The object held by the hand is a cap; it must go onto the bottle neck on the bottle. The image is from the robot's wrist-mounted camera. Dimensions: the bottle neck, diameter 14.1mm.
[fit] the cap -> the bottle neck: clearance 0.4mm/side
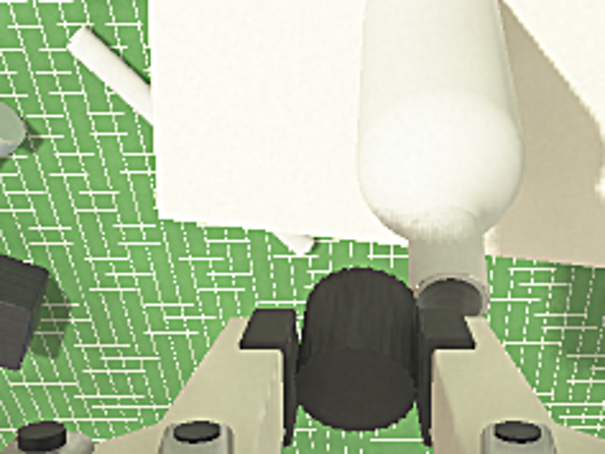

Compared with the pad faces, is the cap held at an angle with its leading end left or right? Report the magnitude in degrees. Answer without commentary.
right, 4 degrees
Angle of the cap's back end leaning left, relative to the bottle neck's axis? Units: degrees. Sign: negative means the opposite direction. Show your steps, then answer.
Leading end at (362, 311)
10 mm back along its center line: (358, 353)
If it were straight, that would be at (360, 354)
The difference has a component of 2.5 px left
At about 6.42 px/mm, that's 2.5 / 6.42 = 0.4 mm
Its back end leans asin(0.4 / 10) = 2° that way, so its leading end points right
So: 2
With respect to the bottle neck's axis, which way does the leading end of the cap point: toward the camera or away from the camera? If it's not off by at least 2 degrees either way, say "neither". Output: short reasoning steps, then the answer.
If it were straight, the cap would be seen about 42° from end-on
It's seen about 42° from end-on
Its back end leans 42 - 42 = 0°
So: neither
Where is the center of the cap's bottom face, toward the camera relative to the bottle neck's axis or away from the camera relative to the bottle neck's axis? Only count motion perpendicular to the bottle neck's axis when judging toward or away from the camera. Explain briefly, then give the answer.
Leading end at (362, 311), bottle neck at (449, 303)
Gap along the axis ≈ 8.3 mm
Pushed straight on, it lands at (363, 278)
Its miss has a component of 27.4 px toward the camera
Scale that way ≈ 4.44 px/mm
Offset = 27.4 / 4.44 = 6.2 mm
So: toward
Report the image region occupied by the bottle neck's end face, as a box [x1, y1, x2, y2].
[408, 272, 489, 333]
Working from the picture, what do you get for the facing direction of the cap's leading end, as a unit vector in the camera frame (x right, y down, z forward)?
[0.07, -0.71, 0.70]
